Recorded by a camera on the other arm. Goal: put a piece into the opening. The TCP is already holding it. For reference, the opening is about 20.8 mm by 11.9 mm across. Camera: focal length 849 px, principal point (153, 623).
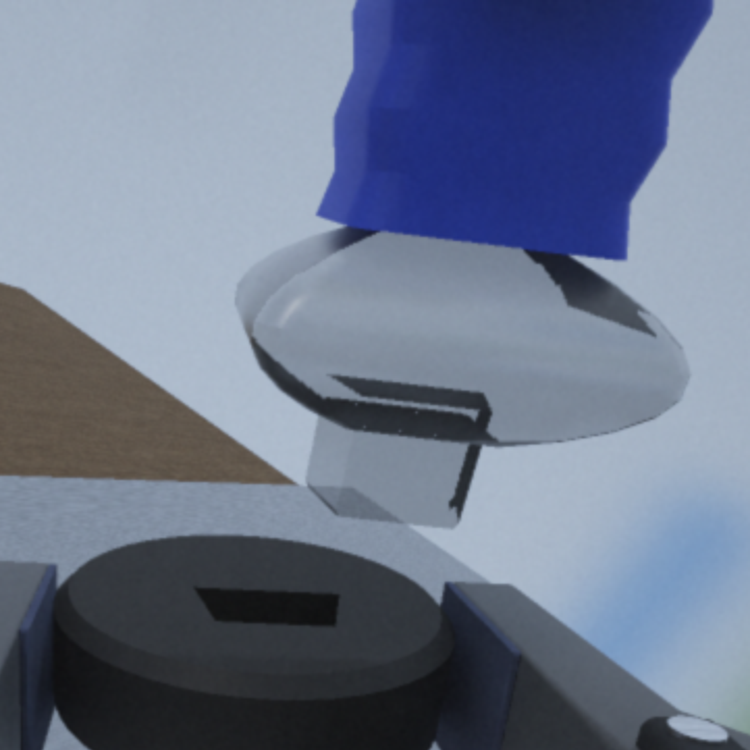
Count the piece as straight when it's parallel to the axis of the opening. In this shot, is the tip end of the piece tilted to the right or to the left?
It's tilted to the left.
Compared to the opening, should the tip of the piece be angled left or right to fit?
Right.
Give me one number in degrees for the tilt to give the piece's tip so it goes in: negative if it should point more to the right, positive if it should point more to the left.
-5°
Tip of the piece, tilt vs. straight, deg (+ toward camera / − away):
-4°
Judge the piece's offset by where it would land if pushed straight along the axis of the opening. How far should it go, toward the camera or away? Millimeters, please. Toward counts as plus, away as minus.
-8.5 mm
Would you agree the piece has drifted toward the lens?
Yes
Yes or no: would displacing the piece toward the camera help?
No
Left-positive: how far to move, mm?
12.5 mm
